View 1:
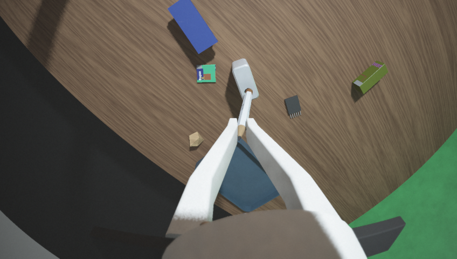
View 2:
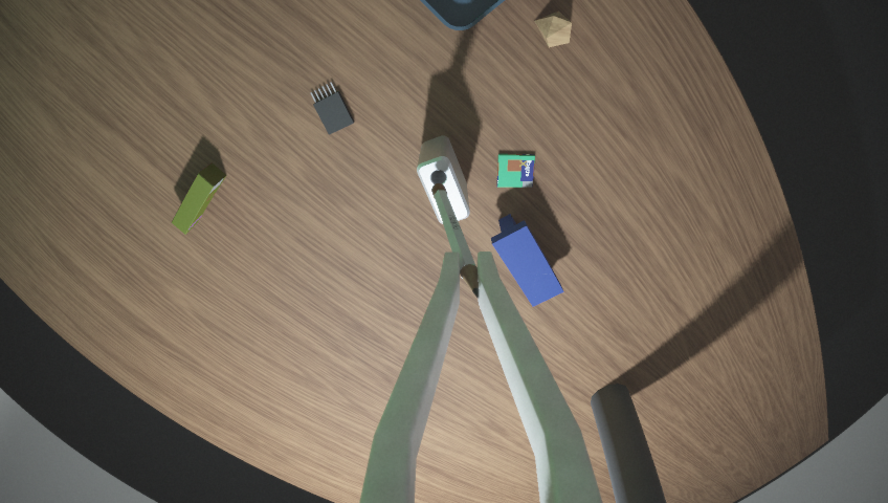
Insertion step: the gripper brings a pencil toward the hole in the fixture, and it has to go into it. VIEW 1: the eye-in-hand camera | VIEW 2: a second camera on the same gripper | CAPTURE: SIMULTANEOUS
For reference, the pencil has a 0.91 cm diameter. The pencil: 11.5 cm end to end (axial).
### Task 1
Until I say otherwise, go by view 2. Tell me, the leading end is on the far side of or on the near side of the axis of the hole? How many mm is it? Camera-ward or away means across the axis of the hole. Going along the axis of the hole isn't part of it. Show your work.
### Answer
View 2: leading end at (438, 189), hole at (438, 177)
View 1: leading end at (249, 91), hole at (248, 92)
Let g be the gap along the axis, d the offset away from view 2's camera, and s the offset to the right in view 2
s ≈ 0.2 mm
In view 2 it looks 7.4 mm out along the axis: 0.37 g + 0.93 d = 7.4
In view 1 it looks -0.3 mm out along the axis: 0.33 g - 0.89 d - 0.33 s = -0.3
Solving: g = 10.0 mm, d = 4.0 mm
Answer: Far side, 4.0 mm
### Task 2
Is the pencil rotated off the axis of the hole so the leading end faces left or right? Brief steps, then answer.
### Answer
Leading end at (438, 189)
50 mm back along its center line: (451, 224)
If it were straight, that would be at (436, 226)
The difference has a component of 14.7 px right
At about 1.88 px/mm, that's 14.7 / 1.88 = 7.8 mm
Its back end leans asin(7.8 / 50) = 9° that way, so its leading end points left
Answer: Left
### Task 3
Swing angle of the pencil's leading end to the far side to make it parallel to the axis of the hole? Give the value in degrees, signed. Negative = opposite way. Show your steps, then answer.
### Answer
Leading end at (438, 189)
50 mm back along its center line: (451, 224)
If it were straight, that would be at (436, 226)
The difference has a component of 2.6 px to the near side
At about 1.65 px/mm, that's 2.6 / 1.65 = 1.6 mm
Its back end leans asin(1.6 / 50) = 2° that way, so its leading end points to the far side
Answer: -2
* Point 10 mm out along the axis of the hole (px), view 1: (249, 94)
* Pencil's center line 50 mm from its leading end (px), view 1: (245, 107)
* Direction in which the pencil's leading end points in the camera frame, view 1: [0.16, -0.49, 0.86]
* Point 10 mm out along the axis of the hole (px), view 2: (438, 183)
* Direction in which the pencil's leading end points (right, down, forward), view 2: [-0.15, -0.51, 0.85]
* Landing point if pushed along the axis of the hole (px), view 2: (438, 183)
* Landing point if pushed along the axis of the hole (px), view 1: (248, 89)
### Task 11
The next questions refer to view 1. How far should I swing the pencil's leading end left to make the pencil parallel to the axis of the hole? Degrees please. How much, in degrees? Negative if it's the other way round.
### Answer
9
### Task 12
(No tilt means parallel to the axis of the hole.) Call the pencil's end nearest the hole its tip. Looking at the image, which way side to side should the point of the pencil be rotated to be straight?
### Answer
Left
